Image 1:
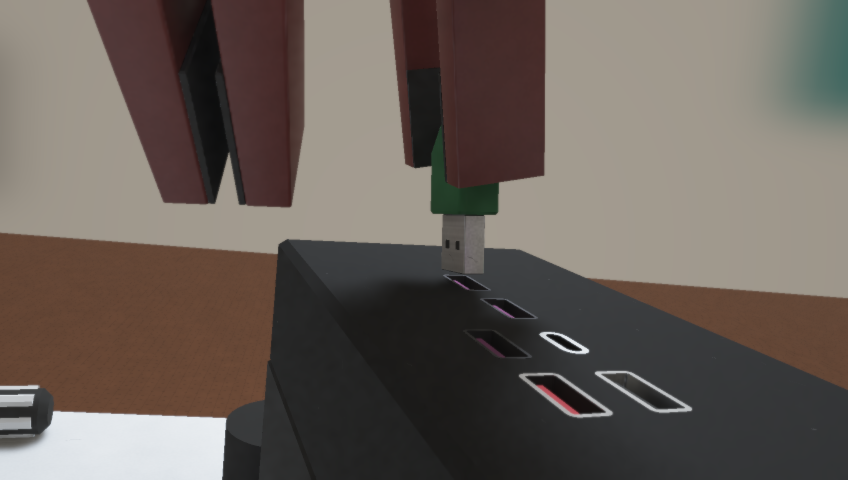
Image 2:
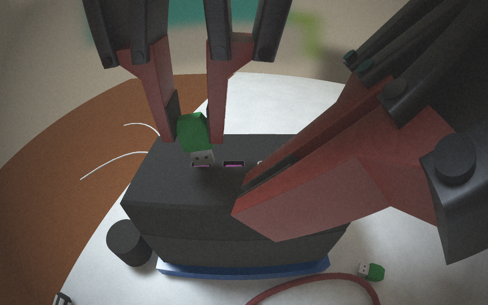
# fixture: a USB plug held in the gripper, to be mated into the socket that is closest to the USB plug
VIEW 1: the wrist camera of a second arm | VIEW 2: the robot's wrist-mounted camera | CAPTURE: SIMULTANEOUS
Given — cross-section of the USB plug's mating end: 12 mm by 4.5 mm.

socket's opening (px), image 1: (466, 282)
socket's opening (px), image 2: (201, 163)
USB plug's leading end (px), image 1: (461, 272)
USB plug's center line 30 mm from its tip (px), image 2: (189, 118)
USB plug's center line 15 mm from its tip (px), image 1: (463, 199)

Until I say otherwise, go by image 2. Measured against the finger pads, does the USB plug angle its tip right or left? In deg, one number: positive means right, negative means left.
12

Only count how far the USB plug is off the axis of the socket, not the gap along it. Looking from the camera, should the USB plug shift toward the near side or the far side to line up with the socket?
Far side

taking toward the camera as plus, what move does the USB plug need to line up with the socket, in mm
-3.1 mm
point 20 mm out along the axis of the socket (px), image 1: (477, 189)
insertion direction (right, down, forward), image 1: [-0.11, 0.98, 0.16]
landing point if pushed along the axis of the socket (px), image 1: (460, 285)

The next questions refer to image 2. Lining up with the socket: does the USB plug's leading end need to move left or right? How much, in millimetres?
left, 2.0 mm
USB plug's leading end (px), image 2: (204, 162)
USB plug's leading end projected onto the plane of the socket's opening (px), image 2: (205, 166)

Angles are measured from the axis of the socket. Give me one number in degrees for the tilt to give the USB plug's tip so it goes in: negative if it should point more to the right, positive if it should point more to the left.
+9°
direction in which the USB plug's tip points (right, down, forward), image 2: [0.14, 0.78, 0.62]
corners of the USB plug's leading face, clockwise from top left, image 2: (195, 161), (214, 159), (214, 164), (194, 166)
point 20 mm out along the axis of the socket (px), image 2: (197, 135)
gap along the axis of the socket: 2.9 mm
